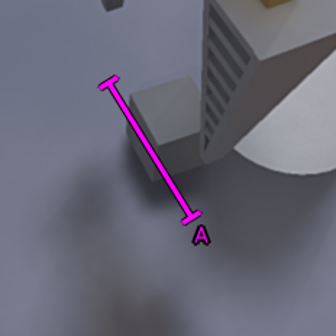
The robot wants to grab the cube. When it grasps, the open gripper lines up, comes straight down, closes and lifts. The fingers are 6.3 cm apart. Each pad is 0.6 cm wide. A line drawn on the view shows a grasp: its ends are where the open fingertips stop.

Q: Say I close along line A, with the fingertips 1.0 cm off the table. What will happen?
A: It's held firmly, and lifts cleanly.
